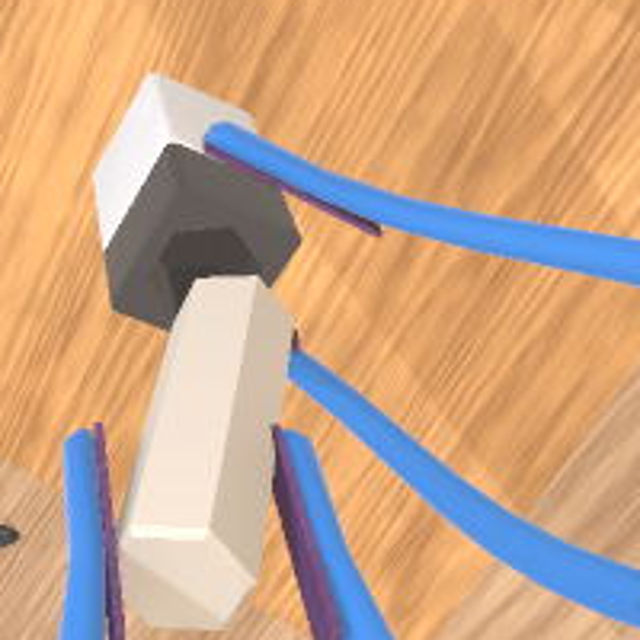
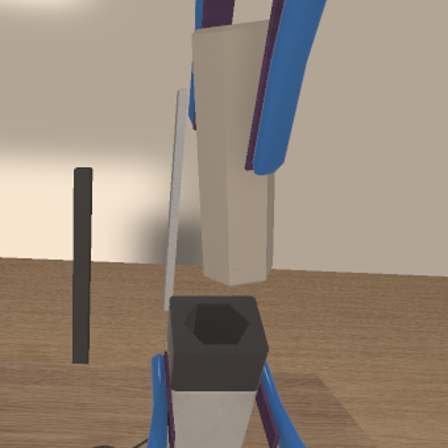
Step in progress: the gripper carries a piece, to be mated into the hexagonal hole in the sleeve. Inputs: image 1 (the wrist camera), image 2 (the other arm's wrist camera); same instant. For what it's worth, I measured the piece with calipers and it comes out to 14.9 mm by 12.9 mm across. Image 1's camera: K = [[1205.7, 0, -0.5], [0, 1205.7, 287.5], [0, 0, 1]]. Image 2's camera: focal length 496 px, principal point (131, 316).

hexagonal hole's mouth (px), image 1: (204, 272)
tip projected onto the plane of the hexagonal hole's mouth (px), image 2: (228, 323)
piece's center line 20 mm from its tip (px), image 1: (212, 416)
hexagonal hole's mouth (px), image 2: (216, 322)
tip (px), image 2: (238, 273)
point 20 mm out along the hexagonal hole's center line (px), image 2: (228, 253)
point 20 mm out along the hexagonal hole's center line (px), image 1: (227, 359)
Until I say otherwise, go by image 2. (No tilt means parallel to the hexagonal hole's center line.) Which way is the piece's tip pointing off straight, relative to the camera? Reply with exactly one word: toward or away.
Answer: toward
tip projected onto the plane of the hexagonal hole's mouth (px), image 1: (215, 256)
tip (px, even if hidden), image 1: (233, 318)
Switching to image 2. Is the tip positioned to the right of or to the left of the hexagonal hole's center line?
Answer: right
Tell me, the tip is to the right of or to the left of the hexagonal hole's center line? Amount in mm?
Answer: 2.8 mm right
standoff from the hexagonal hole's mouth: 14.9 mm
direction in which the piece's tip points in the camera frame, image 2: [0.12, 0.86, 0.49]
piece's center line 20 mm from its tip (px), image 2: (237, 179)
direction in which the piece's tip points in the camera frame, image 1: [0.27, -0.52, 0.81]
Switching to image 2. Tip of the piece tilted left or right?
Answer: Right
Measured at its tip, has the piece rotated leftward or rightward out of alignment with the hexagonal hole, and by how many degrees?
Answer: Rightward, 10°
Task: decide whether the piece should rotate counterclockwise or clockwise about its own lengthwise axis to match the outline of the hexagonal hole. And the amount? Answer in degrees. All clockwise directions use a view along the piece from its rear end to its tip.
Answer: 7° clockwise
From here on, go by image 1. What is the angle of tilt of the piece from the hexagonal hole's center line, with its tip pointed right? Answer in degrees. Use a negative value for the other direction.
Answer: 15
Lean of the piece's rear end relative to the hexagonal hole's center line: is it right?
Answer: no
